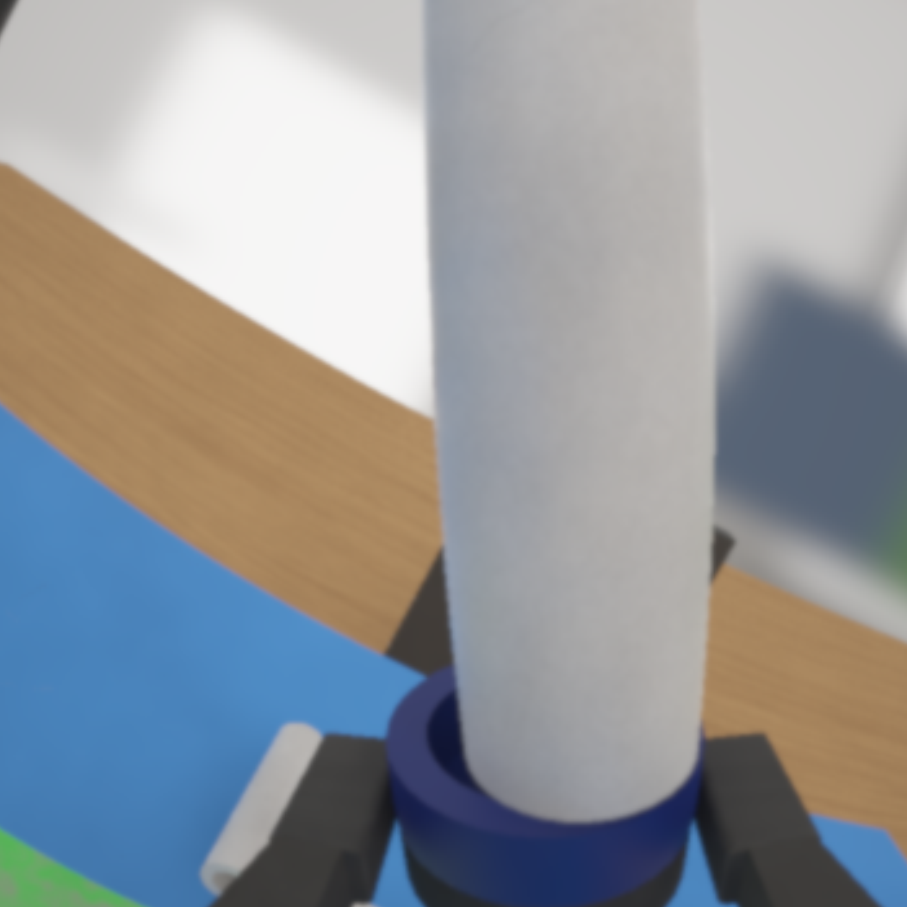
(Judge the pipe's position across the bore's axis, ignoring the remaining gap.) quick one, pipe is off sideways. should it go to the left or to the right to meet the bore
to the left
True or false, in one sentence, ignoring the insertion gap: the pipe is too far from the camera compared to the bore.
False, it is not too far from the camera.
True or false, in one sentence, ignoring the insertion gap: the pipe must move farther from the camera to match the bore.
True, it must move farther from the camera.
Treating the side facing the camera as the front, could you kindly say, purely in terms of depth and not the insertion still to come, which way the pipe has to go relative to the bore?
Toward the back
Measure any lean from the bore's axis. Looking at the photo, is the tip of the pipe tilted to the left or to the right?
To the right.
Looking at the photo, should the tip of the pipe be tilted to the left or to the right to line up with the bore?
To the left.
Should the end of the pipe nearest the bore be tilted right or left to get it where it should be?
left
